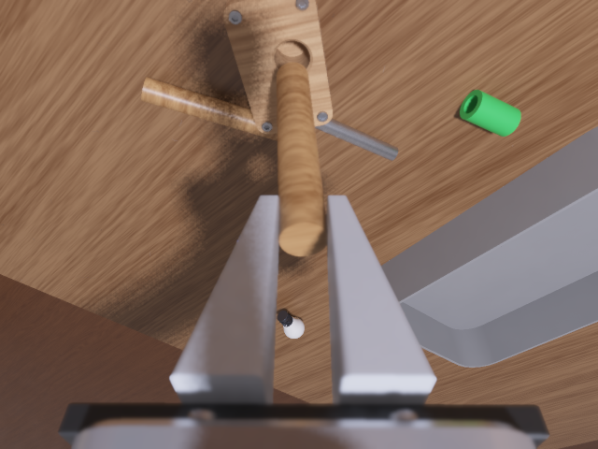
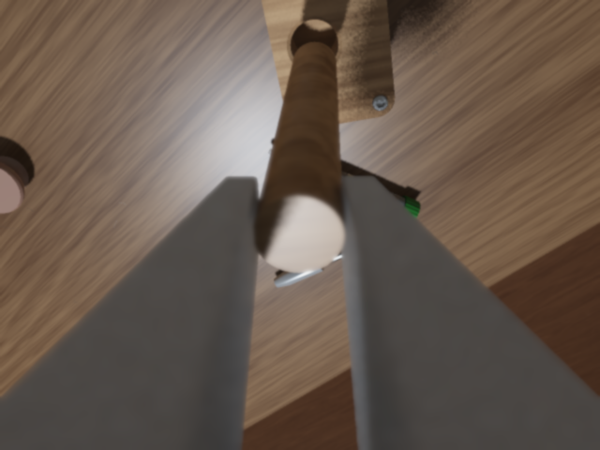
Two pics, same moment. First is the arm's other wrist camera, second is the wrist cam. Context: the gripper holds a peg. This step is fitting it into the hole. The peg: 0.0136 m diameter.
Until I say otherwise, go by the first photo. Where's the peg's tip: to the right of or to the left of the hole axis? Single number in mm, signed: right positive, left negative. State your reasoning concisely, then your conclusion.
Leading end at [292, 77], hole at [292, 59]
Gap along the axis ≈ 19.3 mm
Pushed straight in, it lands at [292, 57]
Its miss has a component of 0.1 px left
Scale that way ≈ 2.19 px/mm
Offset = 0.1 / 2.19 = 0.0 mm
=> 0.0
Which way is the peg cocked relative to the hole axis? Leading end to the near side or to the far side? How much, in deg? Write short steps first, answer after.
If it were straight, the peg would be seen about 27° from end-on
It's seen about 27° from end-on
Its back end leans 27 - 27 = 0°
=> 0 degrees
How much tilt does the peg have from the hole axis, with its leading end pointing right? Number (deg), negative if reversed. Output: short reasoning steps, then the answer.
Leading end at [292, 77]
50 mm back along its center line: [297, 146]
If it were straight, that would be at [293, 148]
The difference has a component of 4.0 px right
At about 2.9 px/mm, that's 4.0 / 2.9 = 1.4 mm
Its back end leans asin(1.4 / 50) = 2° that way, so its leading end points left
=> -2
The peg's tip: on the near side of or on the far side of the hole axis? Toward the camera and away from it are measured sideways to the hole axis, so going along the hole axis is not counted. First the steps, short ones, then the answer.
The first photo: leading end at [292, 77], hole at [292, 59]
The second photo: leading end at [314, 64], hole at [314, 46]
Let g be the gap along the axis, d the offset away from the first photo's camera, and s the offset to the right in the first photo
s ≈ 0.0 mm
In the first photo it looks 7.1 mm out along the axis: 0.43 g + 0.9 d = 7.1
In the second photo it looks 5.4 mm out along the axis: 0.21 g - 0.98 d - 0.03 s = 5.4
Solving: g = 19.4 mm, d = -1.4 mm
=> Near side
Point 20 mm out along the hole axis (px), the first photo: [292, 81]
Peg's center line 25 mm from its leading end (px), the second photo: [312, 90]
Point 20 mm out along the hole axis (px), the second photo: [314, 61]
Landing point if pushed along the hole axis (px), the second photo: [314, 50]
